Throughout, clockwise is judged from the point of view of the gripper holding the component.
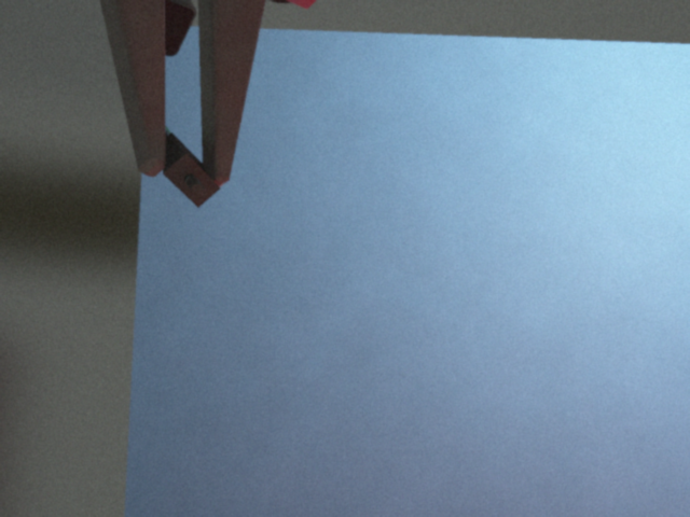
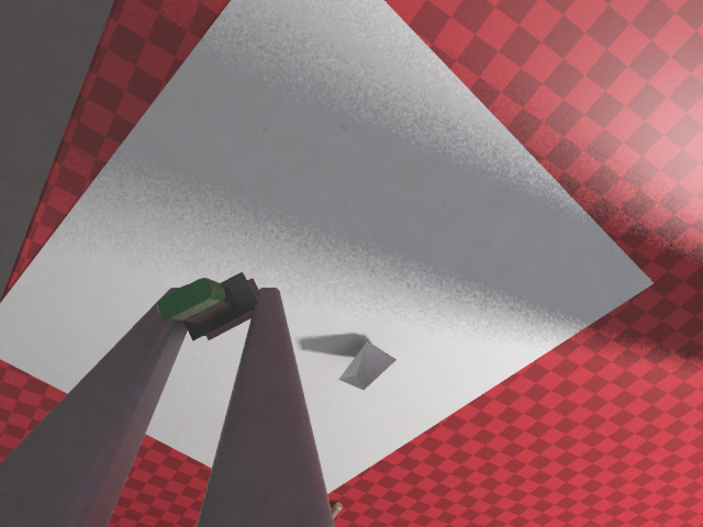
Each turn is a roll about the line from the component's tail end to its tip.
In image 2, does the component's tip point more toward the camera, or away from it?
Away
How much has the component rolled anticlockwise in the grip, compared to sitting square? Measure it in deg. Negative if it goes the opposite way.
28
